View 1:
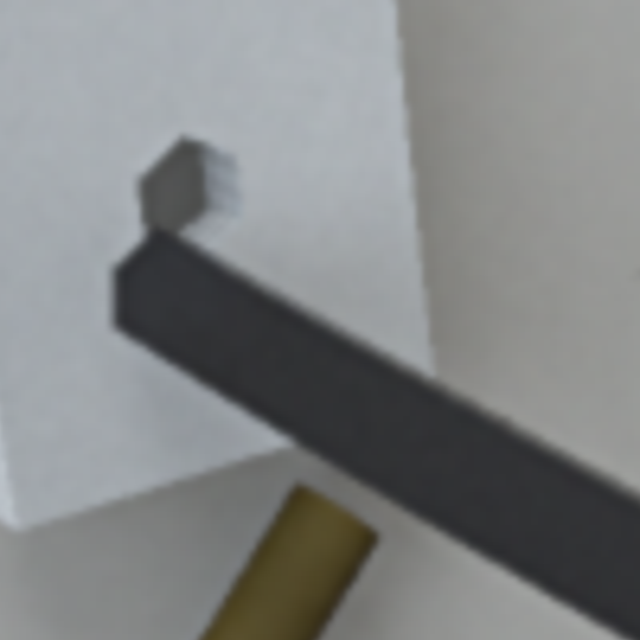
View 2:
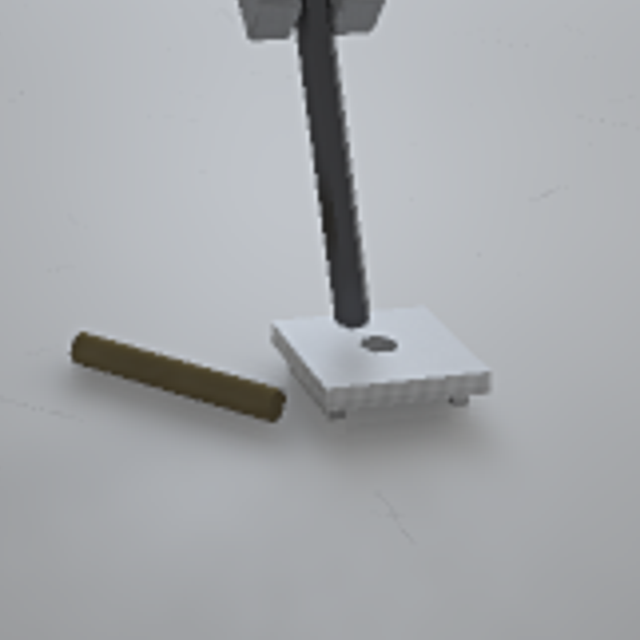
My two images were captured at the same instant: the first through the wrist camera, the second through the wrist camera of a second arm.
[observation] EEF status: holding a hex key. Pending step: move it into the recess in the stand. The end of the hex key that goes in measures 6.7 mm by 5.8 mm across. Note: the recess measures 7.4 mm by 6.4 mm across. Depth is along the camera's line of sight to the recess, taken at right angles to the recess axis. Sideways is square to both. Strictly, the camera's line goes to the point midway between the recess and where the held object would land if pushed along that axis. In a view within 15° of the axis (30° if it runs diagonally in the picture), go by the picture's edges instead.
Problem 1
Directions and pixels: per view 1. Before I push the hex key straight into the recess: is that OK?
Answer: No. Tilt the hex key's rear end 6° up in the image and 11° towards the camera, pivoting on its tip. Shift the hex key 4.9 mm up in the image and 2.2 mm away from the camera. Then guide it straight in.
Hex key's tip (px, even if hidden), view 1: (151, 283)
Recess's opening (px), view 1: (191, 200)
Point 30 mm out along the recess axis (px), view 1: (494, 308)
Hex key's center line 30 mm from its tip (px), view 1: (520, 501)
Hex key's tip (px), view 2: (353, 321)
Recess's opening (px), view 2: (378, 344)
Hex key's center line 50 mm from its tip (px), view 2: (321, 78)
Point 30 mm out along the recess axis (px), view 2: (383, 188)
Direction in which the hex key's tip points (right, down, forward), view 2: [0.20, 0.90, 0.38]
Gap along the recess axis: 2.9 mm
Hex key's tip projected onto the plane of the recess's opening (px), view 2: (352, 335)
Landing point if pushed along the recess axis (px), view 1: (128, 273)
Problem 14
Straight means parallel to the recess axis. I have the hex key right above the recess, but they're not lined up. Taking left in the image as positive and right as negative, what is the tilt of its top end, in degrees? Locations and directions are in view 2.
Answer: 8°
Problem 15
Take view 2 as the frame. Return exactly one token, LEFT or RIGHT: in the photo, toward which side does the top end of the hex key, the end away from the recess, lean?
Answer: LEFT
